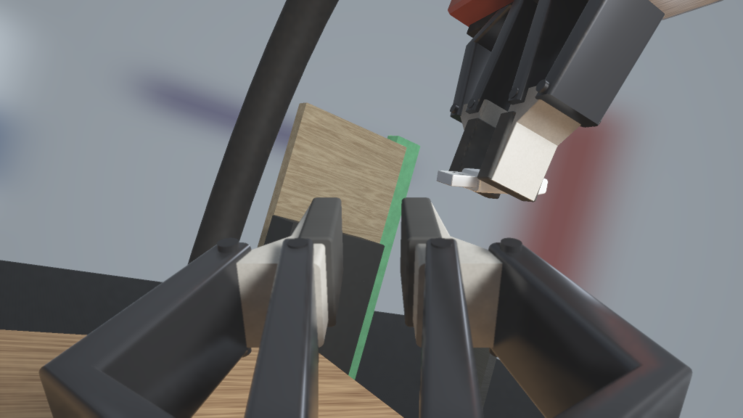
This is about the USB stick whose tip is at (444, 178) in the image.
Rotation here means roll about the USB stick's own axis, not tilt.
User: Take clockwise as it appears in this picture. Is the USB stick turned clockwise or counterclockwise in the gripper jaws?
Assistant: Clockwise
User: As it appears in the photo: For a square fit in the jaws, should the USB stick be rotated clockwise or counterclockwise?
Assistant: Counterclockwise
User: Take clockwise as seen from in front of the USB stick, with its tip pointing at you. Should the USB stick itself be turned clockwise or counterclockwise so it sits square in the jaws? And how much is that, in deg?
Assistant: Counterclockwise, 8.8°
